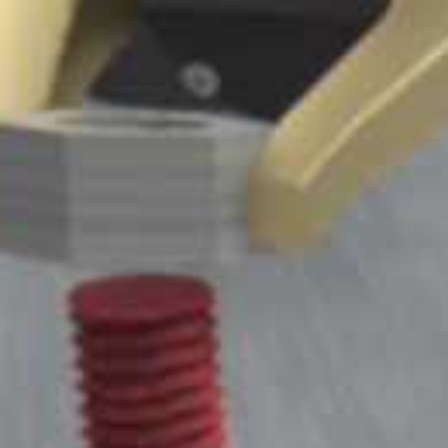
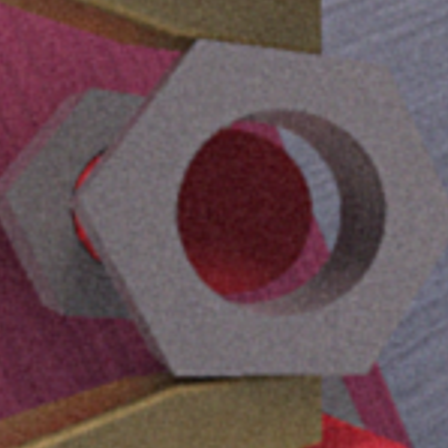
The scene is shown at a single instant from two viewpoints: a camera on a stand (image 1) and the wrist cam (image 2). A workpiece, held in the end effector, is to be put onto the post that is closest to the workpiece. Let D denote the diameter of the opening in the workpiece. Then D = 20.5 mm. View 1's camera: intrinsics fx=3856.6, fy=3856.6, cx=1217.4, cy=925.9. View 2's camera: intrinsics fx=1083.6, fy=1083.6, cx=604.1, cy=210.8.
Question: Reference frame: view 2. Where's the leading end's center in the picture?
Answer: (250, 212)
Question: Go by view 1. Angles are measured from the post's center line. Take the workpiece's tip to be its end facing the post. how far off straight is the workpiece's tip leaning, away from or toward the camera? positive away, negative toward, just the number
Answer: -6°
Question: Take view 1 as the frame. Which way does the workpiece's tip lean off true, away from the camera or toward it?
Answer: Toward
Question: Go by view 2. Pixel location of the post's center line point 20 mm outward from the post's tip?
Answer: (299, 214)
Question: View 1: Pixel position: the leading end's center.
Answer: (136, 252)
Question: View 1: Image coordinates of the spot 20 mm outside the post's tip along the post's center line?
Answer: (125, 139)
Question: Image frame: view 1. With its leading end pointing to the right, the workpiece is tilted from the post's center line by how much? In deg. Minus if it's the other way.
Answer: -4
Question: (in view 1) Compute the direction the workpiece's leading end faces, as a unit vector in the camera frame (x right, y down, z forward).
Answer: [-0.05, 0.96, 0.28]
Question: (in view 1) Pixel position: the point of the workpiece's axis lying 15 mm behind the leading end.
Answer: (132, 138)
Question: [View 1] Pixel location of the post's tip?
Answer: (140, 289)
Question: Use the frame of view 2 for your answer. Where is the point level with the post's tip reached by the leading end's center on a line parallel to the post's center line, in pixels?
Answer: (236, 211)
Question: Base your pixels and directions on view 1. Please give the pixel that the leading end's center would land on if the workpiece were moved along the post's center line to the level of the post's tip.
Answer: (139, 289)
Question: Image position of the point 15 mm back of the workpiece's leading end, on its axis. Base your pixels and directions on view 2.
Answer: (281, 212)
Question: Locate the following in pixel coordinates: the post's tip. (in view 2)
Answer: (235, 212)
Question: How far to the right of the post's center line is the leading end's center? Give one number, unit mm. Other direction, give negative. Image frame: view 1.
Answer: 0
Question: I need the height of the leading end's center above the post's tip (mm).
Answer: 5 mm
